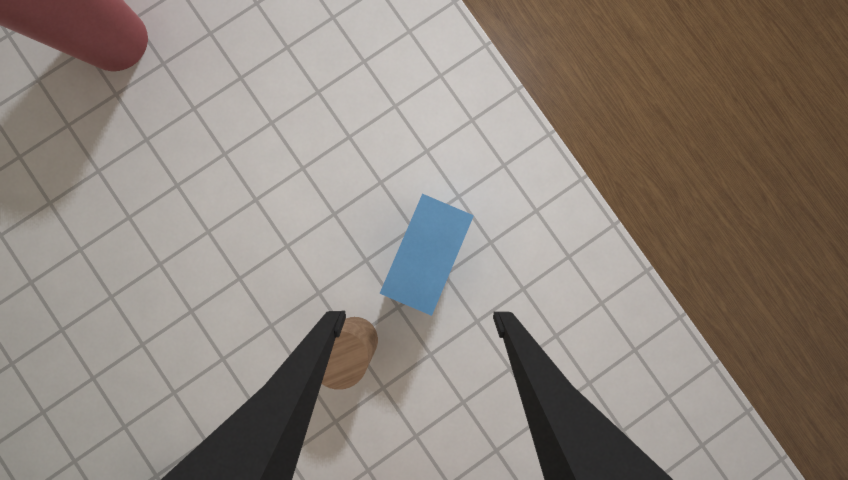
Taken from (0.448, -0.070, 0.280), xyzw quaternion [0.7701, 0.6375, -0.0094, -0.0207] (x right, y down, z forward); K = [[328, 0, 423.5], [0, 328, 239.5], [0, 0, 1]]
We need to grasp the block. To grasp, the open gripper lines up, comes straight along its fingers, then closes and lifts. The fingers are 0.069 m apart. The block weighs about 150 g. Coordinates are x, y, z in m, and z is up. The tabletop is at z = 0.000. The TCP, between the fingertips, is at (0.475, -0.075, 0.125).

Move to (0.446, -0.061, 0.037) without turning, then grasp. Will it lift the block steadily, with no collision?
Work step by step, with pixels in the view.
Open fingertips: (385, 249) and (478, 249)
Their height above the table: 0.037 m
Way in: clear.
The fingers overlap it by 0.026 m from their tips.
Width at the pads: 0.043 m
Once gripped, the pads press on it about 20° from head-on.
Weight: about 150 g
Center of mass: (426, 254)
The pads can hold that.
Answer: Yes.
